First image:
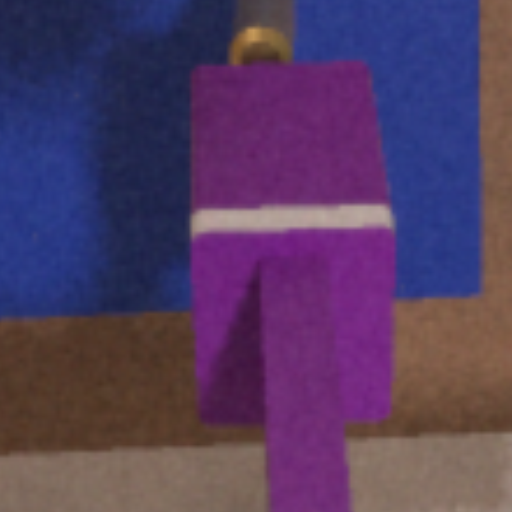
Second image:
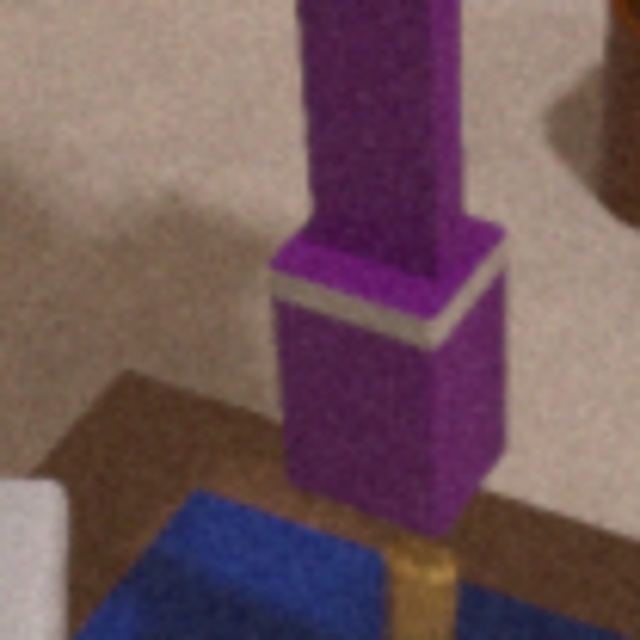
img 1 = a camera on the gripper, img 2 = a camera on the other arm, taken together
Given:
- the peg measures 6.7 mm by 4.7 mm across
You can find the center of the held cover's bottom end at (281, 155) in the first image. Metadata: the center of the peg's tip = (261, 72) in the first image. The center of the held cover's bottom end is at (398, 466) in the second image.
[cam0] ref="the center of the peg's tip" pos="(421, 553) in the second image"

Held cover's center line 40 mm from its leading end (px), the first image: (305, 493)
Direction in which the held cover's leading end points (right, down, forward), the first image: [-0.03, -0.64, 0.77]
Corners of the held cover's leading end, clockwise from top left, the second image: (359, 393), (511, 447), (439, 542), (283, 485)
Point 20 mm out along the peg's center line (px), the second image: (426, 373)
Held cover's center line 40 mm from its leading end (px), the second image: (380, 60)
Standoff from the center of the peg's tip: 11 mm
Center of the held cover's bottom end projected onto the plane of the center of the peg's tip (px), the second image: (396, 559)
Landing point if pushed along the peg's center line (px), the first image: (284, 90)

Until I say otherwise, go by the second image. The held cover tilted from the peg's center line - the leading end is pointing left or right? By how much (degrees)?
Right, 2.6 degrees

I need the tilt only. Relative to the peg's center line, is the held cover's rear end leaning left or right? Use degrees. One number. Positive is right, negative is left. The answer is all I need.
-2.6

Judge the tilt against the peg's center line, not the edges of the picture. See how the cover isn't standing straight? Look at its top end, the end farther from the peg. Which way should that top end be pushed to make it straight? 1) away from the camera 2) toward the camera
1

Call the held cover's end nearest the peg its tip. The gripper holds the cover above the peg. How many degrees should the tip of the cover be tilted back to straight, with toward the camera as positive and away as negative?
+2.1°

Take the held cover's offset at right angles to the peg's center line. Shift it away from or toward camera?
Away

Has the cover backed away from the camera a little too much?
No

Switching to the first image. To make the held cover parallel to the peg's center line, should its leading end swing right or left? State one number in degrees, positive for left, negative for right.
-3.2
